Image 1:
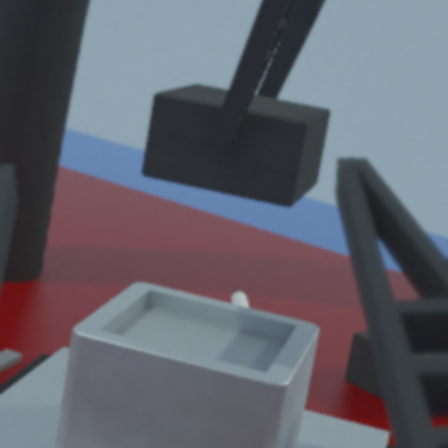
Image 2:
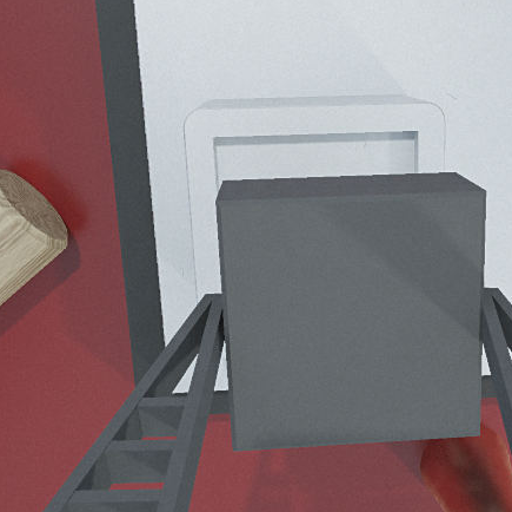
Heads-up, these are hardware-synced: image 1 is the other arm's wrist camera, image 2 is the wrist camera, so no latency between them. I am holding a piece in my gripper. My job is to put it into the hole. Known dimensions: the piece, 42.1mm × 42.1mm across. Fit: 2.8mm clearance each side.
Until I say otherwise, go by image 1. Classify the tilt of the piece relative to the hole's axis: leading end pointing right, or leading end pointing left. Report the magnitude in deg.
0.0°
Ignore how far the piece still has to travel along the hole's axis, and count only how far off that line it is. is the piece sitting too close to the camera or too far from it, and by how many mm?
too far from the camera, 1.5 mm
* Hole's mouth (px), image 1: (203, 327)
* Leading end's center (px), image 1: (232, 181)
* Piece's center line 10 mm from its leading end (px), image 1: (238, 147)
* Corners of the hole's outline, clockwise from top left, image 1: (98, 329), (150, 289), (297, 325), (266, 372)
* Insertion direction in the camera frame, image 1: [-0.16, 0.97, 0.18]
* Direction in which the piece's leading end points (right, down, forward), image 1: [-0.16, 0.97, 0.18]
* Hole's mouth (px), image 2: (319, 235)
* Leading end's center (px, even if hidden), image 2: (343, 287)
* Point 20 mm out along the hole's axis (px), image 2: (325, 254)
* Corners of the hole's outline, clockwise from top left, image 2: (212, 137), (418, 130), (417, 324), (225, 334)
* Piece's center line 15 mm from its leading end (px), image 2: (350, 311)
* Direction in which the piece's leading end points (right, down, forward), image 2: [-0.09, -0.28, 0.96]
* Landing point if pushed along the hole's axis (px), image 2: (326, 238)
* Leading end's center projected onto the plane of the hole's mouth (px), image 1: (207, 326)
